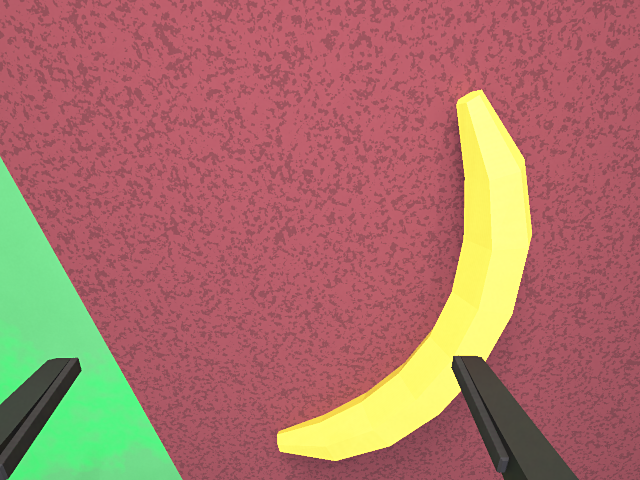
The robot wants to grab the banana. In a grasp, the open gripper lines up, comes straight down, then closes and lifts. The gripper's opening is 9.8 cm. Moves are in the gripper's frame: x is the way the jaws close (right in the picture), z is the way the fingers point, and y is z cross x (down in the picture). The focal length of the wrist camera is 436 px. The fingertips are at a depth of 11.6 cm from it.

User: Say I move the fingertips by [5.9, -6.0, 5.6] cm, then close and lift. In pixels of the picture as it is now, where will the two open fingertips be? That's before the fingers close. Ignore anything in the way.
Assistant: [306, 100] and [602, 103]

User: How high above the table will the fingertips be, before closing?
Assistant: 0.9 cm

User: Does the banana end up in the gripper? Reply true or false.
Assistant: false
